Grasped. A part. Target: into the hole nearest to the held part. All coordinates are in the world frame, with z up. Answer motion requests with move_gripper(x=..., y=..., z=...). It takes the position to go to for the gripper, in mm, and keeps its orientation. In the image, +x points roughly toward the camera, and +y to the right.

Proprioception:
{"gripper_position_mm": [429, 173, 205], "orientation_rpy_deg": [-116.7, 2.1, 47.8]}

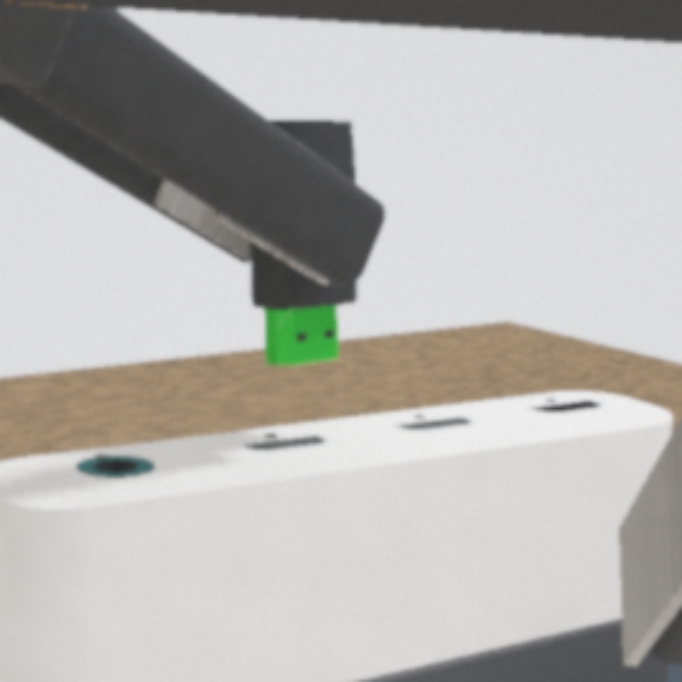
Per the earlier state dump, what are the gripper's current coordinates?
[429, 173, 205]

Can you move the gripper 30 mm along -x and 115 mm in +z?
move_gripper(x=399, y=173, z=320)
